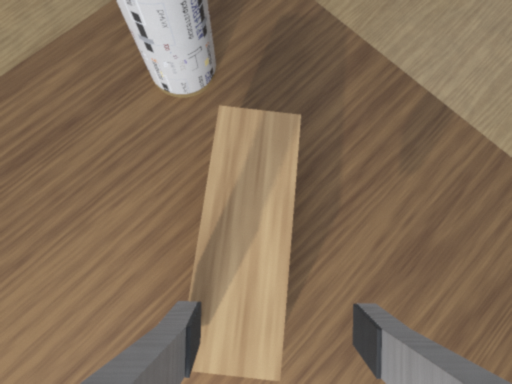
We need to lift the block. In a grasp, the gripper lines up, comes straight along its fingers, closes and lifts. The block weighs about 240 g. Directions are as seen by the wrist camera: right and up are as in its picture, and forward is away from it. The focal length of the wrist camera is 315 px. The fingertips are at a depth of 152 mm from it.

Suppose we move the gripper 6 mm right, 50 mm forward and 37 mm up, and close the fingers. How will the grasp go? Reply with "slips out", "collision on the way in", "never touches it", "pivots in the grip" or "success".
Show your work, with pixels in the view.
Open fingertips: (223, 232) and (337, 234)
Their height above the table: 24 mm
Way in: a finger hits the block at (214, 258).
Answer: collision on the way in

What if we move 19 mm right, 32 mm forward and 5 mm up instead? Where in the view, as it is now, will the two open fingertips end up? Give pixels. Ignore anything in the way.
(243, 290) and (368, 292)

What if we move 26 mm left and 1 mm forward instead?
(147, 321) and (298, 323)

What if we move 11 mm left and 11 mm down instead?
(177, 345) and (329, 347)

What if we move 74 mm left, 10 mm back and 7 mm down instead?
(29, 348) and (194, 349)
